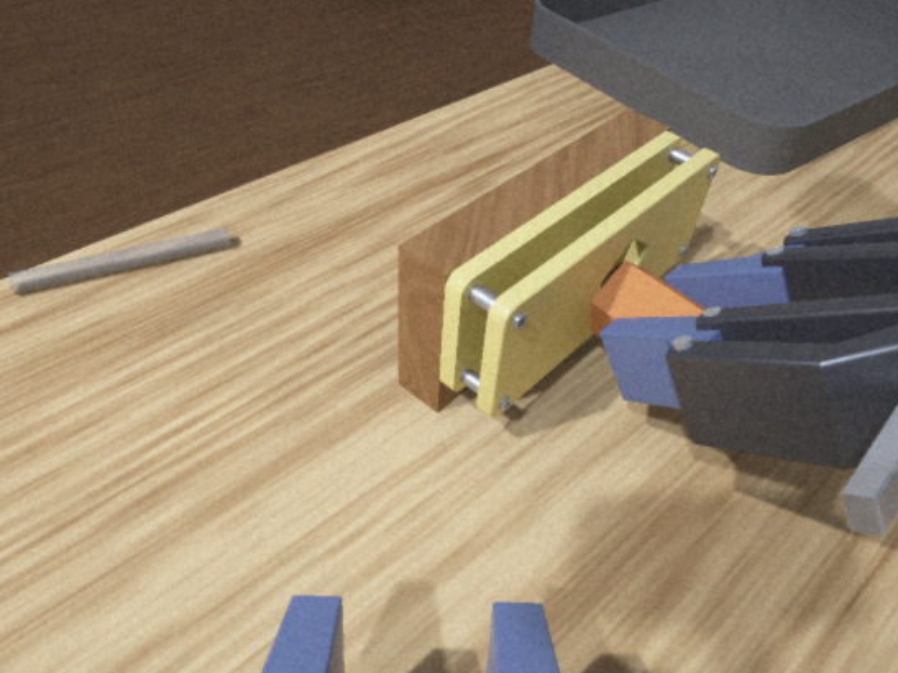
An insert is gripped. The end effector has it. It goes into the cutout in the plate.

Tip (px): (614, 294)
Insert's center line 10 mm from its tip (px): (639, 311)
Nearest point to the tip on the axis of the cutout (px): (626, 277)
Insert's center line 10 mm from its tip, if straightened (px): (641, 309)
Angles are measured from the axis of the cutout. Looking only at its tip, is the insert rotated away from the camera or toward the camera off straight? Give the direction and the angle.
Away from the camera, 5°
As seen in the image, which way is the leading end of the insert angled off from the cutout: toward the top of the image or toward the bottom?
top
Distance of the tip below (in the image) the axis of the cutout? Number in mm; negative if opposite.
6.6
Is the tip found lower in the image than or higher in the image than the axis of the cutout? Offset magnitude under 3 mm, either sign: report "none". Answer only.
Lower
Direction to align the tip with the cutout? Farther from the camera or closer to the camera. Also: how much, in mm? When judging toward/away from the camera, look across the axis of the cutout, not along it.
0.6 mm farther
